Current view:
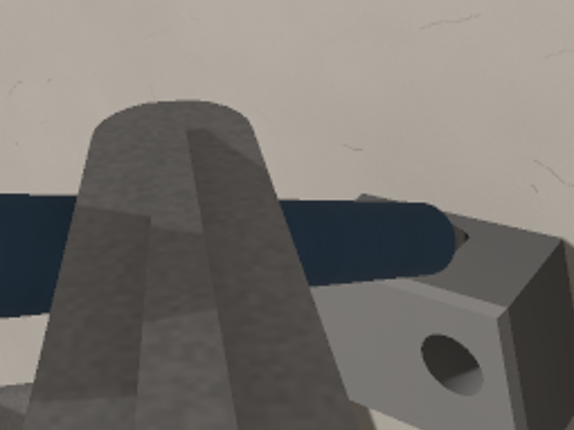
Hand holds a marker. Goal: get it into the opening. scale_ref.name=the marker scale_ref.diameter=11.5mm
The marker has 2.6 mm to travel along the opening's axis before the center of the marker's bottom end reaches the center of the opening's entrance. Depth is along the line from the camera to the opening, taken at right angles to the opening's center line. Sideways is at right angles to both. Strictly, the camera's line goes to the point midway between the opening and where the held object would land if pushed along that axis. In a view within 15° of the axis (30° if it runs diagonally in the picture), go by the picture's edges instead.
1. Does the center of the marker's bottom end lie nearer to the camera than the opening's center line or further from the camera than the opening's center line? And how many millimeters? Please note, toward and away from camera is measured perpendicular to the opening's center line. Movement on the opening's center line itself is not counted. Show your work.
Leading end at [465, 236], opening at [451, 365]
Gap along the axis ≈ 2.6 mm
Pushed straight in, it lands at [472, 229]
Its miss has a component of 113.7 px nearer to the camera
Scale that way ≈ 3.73 px/mm
Offset = 113.7 / 3.73 = 30.5 mm
Answer: nearer, 30.5 mm
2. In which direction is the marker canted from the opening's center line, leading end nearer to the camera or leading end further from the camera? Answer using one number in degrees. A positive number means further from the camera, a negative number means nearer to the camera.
25
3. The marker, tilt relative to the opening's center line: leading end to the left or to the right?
right
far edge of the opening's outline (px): [437, 380]
